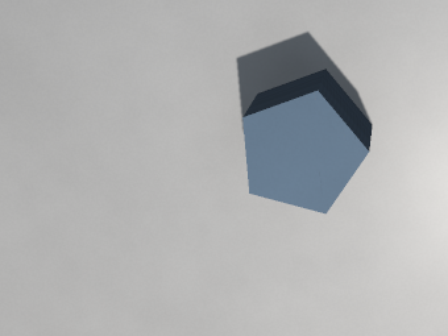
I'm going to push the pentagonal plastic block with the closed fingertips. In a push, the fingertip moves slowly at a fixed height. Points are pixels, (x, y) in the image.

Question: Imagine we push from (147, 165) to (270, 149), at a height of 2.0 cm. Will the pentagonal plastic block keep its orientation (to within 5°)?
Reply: Yes

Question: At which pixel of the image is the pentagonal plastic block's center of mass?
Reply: (305, 139)
